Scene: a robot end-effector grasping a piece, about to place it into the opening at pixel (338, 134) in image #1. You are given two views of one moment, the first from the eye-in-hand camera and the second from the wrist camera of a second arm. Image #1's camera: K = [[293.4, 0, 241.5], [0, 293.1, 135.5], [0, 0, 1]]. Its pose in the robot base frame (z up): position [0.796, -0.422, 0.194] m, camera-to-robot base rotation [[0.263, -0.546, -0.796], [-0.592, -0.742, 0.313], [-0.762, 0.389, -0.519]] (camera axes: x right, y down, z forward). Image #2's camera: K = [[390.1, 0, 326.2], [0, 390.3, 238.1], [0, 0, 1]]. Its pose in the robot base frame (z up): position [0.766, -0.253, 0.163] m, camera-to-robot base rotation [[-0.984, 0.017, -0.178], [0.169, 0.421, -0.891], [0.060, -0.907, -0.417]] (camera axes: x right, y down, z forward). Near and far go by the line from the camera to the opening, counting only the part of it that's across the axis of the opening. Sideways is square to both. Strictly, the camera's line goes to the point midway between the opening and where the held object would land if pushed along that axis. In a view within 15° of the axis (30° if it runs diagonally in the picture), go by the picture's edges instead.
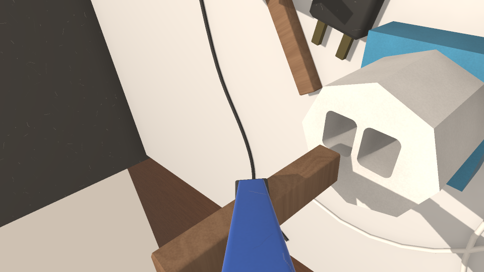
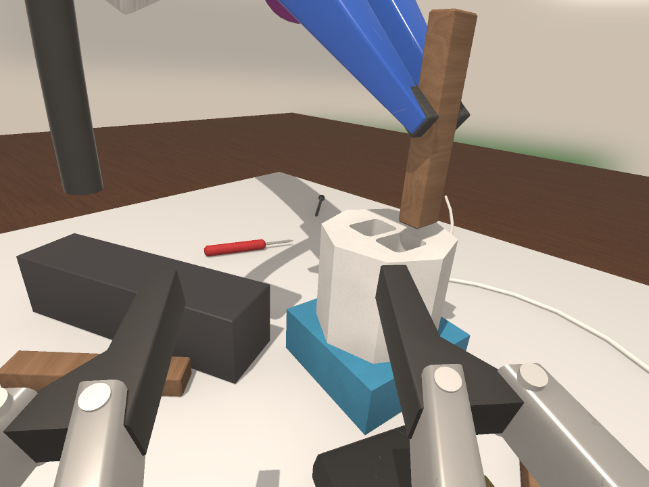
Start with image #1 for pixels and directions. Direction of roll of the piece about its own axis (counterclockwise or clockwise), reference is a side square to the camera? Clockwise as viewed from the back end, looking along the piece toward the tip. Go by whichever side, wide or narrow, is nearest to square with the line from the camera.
counterclockwise

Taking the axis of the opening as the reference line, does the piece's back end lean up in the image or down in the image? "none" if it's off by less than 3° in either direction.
none

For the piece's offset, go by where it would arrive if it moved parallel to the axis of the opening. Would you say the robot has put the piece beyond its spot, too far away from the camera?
Yes

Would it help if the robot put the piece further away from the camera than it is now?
No

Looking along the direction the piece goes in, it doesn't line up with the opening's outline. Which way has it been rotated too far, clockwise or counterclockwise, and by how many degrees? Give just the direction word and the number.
counterclockwise 4

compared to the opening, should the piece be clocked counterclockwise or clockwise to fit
clockwise
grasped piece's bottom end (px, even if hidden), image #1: (329, 162)
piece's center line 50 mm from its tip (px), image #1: (248, 219)
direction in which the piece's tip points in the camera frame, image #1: [0.76, -0.39, 0.52]
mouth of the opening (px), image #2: (401, 241)
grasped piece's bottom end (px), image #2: (418, 222)
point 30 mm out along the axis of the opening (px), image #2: (410, 177)
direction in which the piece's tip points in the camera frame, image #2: [-0.06, 0.91, 0.42]
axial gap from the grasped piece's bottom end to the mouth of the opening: 7 mm
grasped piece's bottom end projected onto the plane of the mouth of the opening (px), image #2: (415, 235)
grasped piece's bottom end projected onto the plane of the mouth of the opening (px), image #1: (337, 156)
